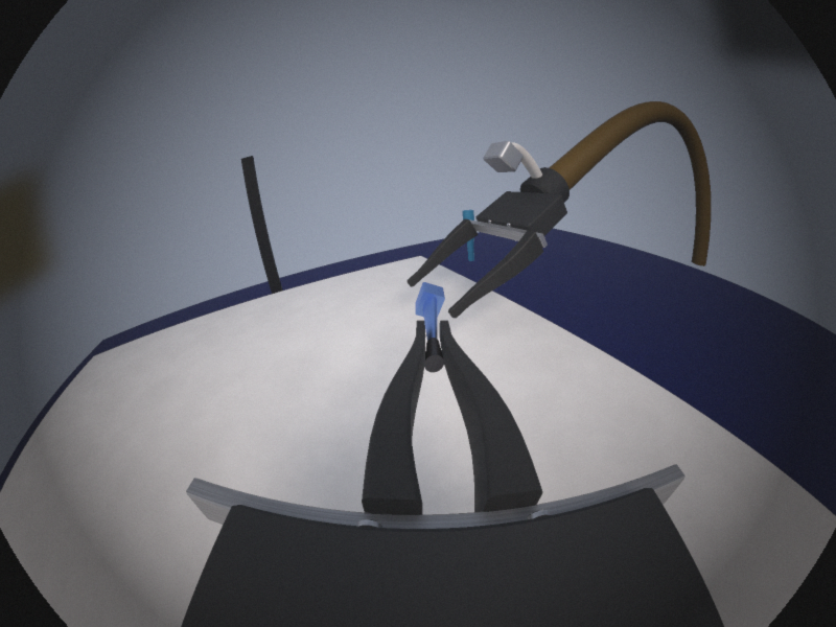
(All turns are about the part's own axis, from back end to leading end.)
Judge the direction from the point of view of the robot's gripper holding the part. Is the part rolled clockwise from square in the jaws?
yes
